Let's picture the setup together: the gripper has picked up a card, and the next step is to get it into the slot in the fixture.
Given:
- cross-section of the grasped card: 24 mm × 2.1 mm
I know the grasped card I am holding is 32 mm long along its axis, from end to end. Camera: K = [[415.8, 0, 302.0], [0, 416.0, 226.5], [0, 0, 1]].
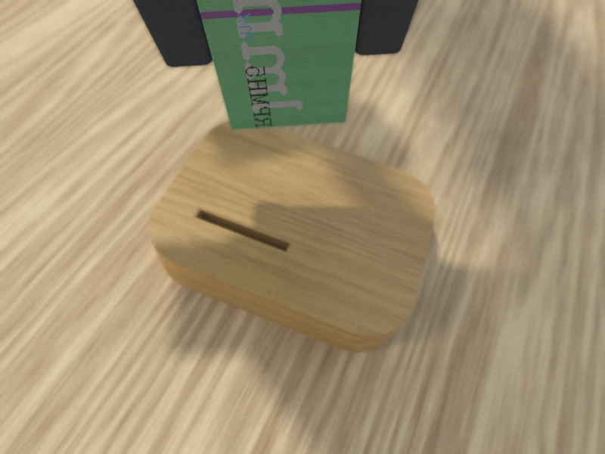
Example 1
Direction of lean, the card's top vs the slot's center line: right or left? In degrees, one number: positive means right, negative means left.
-6.0
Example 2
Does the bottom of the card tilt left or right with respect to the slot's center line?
Right
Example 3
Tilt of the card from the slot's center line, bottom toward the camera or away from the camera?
Away
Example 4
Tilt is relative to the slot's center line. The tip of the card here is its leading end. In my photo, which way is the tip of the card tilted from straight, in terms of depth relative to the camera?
Away from the camera
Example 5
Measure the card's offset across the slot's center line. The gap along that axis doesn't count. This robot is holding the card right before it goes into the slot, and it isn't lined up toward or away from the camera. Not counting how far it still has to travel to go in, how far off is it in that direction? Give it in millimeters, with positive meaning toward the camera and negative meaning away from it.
-11 mm
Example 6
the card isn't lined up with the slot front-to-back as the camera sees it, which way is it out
back, away from the camera
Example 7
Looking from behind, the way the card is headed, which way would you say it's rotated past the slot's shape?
Counterclockwise.
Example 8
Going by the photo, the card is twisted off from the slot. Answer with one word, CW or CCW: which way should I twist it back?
CW
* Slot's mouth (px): (242, 229)
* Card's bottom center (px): (288, 122)
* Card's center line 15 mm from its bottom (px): (284, 69)
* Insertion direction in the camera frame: [-0.09, 0.52, 0.85]
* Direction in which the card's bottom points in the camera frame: [0.01, 0.40, 0.91]
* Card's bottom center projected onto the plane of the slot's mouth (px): (282, 193)
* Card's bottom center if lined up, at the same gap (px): (237, 161)
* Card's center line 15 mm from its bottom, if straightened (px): (293, 61)
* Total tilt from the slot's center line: 9.6°
